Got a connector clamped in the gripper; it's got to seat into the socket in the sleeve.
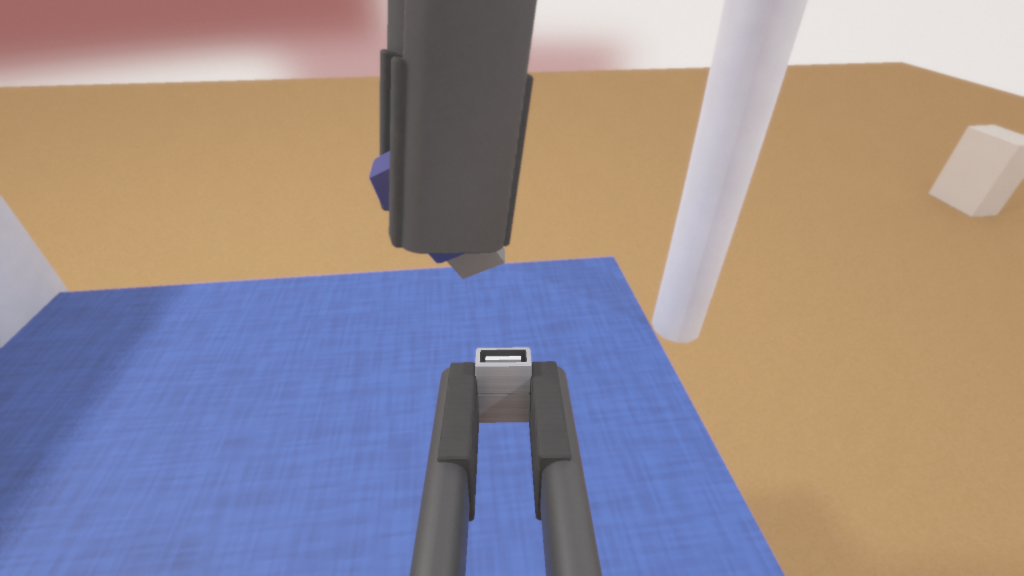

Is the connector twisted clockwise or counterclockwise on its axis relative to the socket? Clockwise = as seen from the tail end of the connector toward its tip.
clockwise

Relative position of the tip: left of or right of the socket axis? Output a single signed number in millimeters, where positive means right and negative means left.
-5.0

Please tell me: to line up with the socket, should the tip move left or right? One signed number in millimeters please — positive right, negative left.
5.0

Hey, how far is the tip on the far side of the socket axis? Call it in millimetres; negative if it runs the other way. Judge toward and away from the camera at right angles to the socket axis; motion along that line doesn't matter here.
3.1

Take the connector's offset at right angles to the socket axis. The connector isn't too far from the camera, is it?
Yes, it is.

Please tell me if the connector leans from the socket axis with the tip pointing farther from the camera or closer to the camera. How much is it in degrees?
farther, 17.6 degrees

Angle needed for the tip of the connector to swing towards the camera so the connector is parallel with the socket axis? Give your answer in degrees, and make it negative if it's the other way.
17.6

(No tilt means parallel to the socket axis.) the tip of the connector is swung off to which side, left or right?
right

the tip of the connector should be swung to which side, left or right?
left

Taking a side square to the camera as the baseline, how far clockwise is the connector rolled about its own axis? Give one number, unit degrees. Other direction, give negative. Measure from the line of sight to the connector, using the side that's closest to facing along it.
27.7

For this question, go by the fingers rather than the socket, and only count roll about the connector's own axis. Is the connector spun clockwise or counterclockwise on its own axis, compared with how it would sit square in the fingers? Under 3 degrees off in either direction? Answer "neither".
clockwise

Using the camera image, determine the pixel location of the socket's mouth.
[503, 355]

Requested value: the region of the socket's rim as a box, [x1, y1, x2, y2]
[479, 349, 527, 362]

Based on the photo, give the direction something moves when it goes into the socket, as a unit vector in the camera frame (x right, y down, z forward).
[0.01, 0.86, 0.50]

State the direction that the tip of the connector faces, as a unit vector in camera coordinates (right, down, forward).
[0.47, 0.58, 0.66]

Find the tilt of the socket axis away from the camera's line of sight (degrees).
51.2 degrees

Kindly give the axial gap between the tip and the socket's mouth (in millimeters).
29.6 mm

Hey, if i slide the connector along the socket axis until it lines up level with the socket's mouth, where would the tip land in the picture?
[486, 349]

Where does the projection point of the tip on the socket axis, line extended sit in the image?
[502, 269]

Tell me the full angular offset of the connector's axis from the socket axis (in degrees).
32.9 degrees
